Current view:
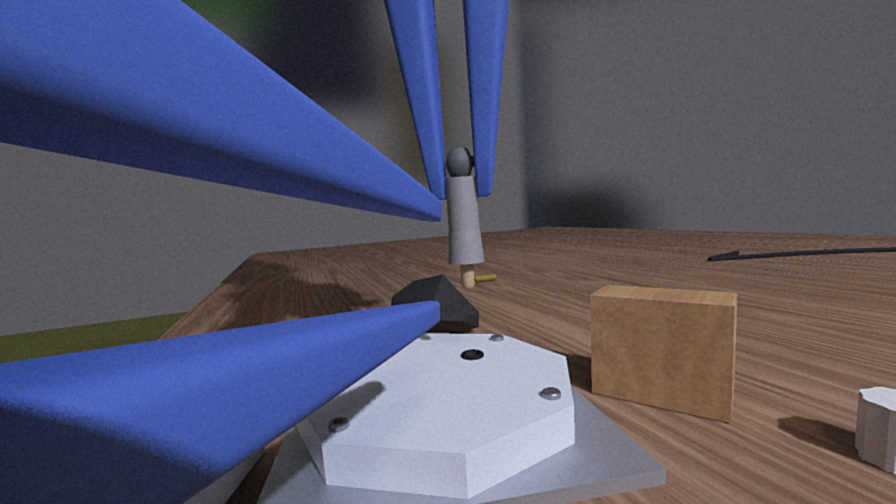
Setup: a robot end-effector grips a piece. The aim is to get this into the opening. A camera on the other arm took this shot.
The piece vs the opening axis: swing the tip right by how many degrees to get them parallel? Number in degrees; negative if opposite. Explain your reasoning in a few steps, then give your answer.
Tip at (468, 287)
50 mm back along its center line: (458, 155)
If it were straight, that would be at (460, 155)
The difference has a component of 1.6 px left
At about 2.69 px/mm, that's 1.6 / 2.69 = 0.6 mm
Its top leans asin(0.6 / 50) = 1° that way, so its tip points right
So: -1
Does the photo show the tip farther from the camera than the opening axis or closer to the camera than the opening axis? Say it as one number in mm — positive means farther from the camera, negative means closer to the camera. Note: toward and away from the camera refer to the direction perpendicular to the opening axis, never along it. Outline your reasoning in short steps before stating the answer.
Tip at (468, 287), opening at (472, 352)
Gap along the axis ≈ 28.6 mm
Pushed straight in, it lands at (472, 357)
Its miss has a component of 4.6 px closer to the camera
Scale that way ≈ 0.89 px/mm
Offset = 4.6 / 0.89 = 5.2 mm
So: -5.2
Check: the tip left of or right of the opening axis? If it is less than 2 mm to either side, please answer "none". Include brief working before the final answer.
Tip at (468, 287), opening at (472, 352)
Gap along the axis ≈ 28.6 mm
Pushed straight in, it lands at (472, 357)
Its miss has a component of 0.0 px right
Scale that way ≈ 2.48 px/mm
Offset = 0.0 / 2.48 = 0.0 mm
So: none
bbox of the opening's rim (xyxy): [465, 350, 479, 355]
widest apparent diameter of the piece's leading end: 11 px
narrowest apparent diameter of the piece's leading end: 2 px
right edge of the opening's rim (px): (479, 352)
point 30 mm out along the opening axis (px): (467, 281)
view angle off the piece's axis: 80°
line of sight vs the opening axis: 70°
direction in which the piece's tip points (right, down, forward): [0.08, 0.99, 0.13]
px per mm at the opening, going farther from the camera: 0.9
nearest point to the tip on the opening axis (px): (468, 284)
